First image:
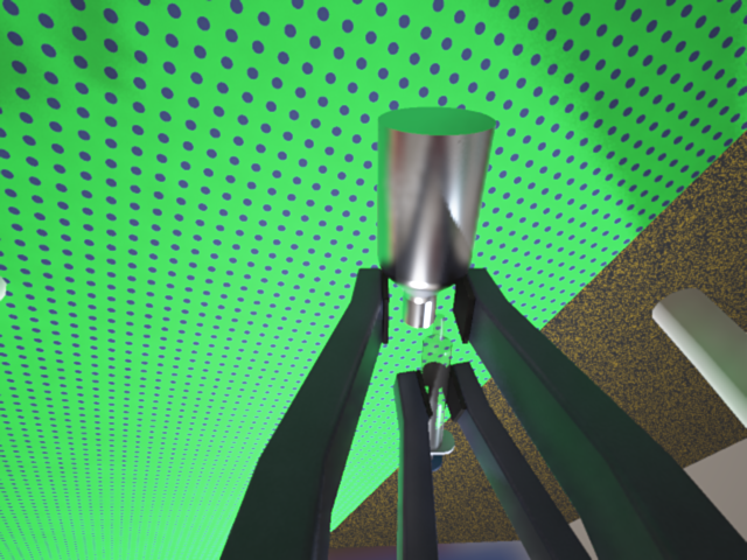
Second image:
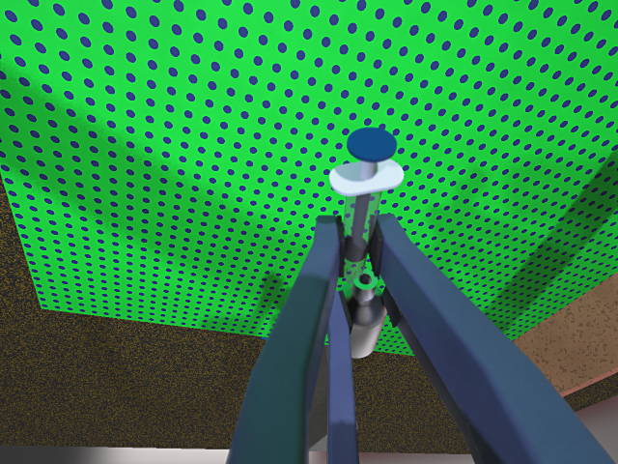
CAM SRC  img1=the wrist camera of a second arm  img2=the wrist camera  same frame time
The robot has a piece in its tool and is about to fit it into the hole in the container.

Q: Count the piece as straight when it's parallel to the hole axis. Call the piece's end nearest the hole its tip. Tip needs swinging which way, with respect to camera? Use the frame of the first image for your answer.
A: Toward the camera.
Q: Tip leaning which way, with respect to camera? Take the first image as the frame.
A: Away from the camera.
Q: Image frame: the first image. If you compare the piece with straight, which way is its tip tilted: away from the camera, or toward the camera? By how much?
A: Away from the camera, 5 degrees
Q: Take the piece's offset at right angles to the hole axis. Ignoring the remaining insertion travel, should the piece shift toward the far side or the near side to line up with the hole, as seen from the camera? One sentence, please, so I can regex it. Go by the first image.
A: It should shift toward the near side.
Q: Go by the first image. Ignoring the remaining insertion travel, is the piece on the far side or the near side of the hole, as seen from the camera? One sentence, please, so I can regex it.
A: It is on the far side.
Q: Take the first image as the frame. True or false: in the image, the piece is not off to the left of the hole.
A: True
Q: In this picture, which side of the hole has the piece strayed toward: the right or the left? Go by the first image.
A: It has strayed toward the right.
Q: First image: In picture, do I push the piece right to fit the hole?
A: No
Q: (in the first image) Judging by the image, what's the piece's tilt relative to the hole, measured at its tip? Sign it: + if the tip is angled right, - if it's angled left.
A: -2°
